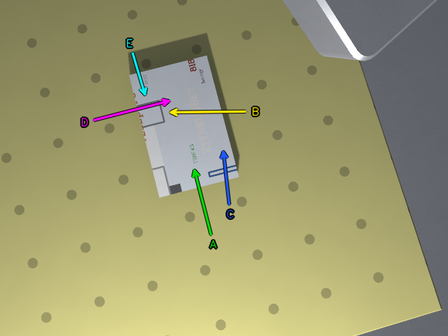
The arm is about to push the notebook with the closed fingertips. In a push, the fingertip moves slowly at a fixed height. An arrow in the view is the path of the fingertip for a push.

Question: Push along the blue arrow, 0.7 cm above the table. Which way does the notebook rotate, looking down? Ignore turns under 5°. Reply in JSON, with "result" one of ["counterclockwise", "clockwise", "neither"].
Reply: {"result": "counterclockwise"}
